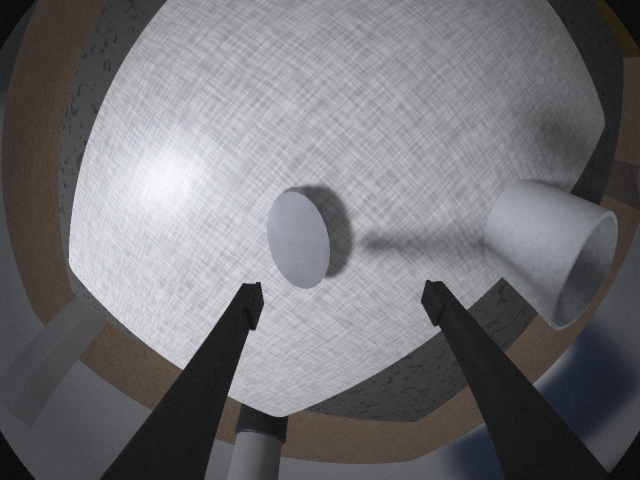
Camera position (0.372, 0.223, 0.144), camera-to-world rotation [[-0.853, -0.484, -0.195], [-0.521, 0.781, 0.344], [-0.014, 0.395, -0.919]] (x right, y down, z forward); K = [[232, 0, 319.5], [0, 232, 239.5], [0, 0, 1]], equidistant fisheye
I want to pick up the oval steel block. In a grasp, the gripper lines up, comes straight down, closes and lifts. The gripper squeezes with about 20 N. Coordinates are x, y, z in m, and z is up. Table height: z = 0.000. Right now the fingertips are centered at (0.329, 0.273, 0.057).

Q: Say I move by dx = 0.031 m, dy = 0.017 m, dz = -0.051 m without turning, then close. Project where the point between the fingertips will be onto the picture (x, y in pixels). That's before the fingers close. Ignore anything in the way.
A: (286, 244)

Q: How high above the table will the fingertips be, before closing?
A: 0.006 m

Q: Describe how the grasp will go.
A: It's held firmly, and lifts cleanly.
